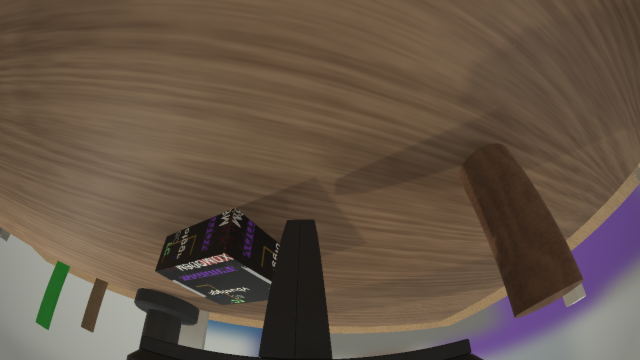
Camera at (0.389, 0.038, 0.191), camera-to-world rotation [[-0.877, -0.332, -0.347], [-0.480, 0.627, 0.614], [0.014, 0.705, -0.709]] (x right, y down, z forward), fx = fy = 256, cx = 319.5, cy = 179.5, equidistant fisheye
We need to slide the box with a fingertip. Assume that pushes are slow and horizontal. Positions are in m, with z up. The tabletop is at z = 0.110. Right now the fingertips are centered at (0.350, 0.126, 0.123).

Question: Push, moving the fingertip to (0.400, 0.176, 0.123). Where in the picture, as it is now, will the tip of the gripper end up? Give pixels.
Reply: (185, 241)

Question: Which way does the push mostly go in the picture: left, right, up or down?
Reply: left

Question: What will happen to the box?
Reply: It slides, and turns counterclockwise by about 40° (seen from above).

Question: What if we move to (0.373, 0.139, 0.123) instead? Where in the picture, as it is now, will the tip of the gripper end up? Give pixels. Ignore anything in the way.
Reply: (246, 224)
